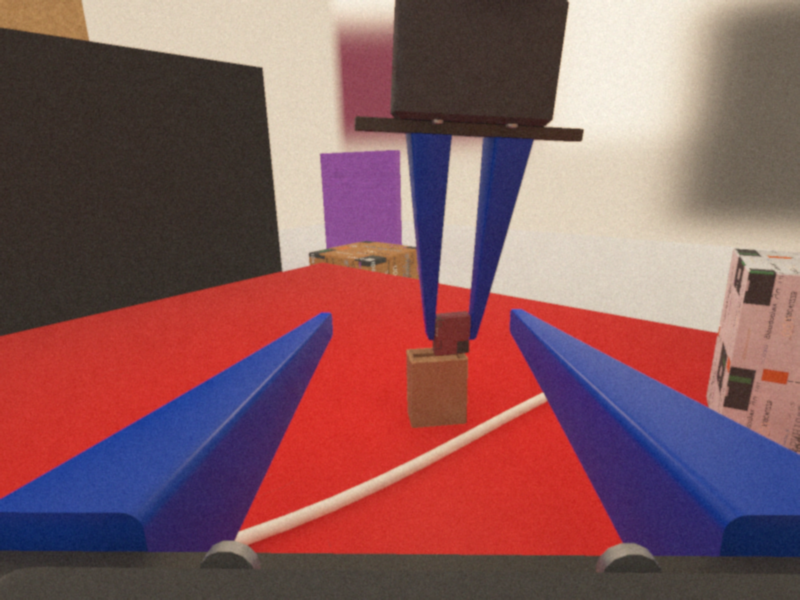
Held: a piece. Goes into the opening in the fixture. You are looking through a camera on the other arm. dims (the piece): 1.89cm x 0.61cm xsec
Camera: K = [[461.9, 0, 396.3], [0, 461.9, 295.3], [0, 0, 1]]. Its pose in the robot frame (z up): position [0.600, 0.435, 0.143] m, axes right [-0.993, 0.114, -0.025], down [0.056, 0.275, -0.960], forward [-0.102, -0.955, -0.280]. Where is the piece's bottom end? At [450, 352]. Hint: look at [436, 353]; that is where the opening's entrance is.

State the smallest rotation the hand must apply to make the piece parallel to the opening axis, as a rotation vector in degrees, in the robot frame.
[5, 0, 0]

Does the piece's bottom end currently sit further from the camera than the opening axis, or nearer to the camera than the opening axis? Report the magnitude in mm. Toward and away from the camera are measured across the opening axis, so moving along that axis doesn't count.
Nearer, 3.9 mm

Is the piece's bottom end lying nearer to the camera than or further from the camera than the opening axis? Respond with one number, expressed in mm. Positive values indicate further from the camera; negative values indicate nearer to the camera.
-3.9

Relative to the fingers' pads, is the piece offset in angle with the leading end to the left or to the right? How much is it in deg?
Right, 4°

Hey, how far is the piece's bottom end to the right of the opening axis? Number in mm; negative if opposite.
7.9

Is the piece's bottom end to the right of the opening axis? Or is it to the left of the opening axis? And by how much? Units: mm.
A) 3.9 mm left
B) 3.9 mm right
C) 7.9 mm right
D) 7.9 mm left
C

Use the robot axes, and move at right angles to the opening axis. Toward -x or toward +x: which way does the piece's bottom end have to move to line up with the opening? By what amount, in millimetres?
+x, 6.9 mm

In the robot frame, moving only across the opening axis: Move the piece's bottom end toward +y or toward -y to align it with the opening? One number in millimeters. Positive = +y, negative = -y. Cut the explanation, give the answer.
-5.5

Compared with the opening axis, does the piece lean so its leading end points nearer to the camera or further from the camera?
Further

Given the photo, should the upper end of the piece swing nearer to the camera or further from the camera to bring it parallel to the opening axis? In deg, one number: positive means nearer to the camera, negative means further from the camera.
-5
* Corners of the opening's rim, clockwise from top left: [412, 351], [455, 348], [461, 356], [415, 360]
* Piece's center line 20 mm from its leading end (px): [451, 319]
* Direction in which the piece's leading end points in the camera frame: [0.02, 0.93, 0.37]
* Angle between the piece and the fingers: 5°
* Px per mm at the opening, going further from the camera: 0.7
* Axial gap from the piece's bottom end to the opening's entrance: 2.3 mm
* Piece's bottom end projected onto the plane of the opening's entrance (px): [450, 356]
